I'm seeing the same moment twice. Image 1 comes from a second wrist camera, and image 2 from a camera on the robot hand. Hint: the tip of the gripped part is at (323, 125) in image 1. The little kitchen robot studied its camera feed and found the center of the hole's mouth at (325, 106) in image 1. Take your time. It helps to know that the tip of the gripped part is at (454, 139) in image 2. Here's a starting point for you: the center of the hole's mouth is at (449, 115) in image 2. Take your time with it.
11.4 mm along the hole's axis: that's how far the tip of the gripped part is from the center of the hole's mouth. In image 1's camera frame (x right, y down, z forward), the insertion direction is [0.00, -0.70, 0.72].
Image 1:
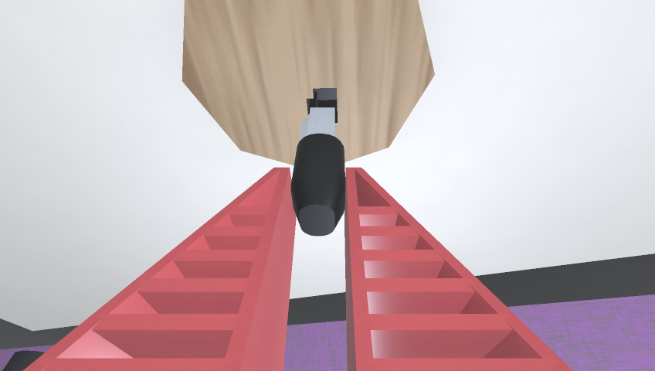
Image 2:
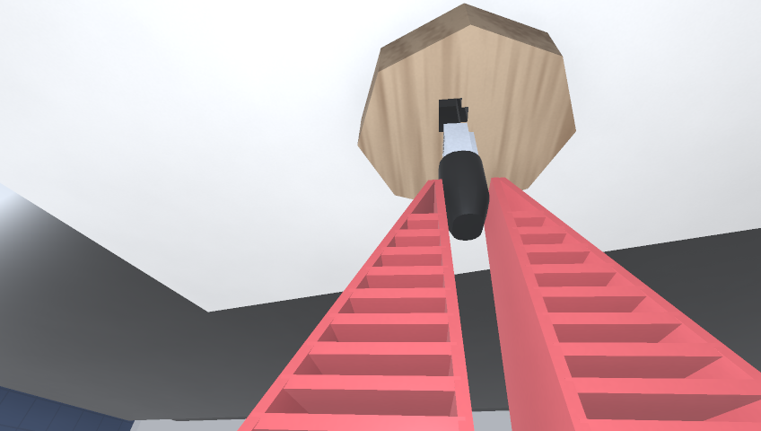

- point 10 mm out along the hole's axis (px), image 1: (324, 124)
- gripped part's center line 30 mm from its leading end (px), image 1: (318, 204)
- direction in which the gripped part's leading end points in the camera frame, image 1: [0.00, -0.70, 0.72]
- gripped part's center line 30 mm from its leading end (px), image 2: (465, 213)
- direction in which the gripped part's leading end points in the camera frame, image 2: [0.03, -0.75, 0.66]
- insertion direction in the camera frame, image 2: [0.03, -0.75, 0.66]
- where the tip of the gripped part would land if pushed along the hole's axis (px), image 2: (451, 117)
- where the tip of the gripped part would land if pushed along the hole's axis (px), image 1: (324, 104)
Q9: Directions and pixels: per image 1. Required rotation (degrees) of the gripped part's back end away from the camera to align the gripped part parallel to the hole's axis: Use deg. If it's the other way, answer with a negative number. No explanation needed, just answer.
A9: 0
